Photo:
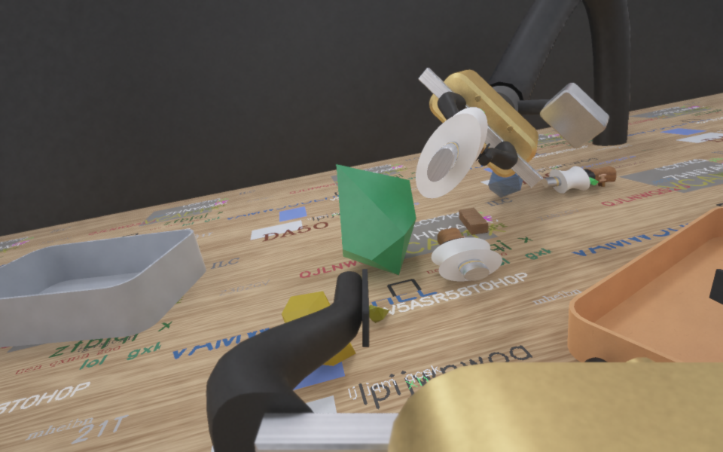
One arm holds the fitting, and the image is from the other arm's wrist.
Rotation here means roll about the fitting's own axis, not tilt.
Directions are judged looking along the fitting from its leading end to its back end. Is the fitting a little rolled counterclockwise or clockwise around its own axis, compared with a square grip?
counterclockwise
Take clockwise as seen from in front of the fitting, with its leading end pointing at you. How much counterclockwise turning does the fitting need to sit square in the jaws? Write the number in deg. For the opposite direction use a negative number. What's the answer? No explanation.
-14
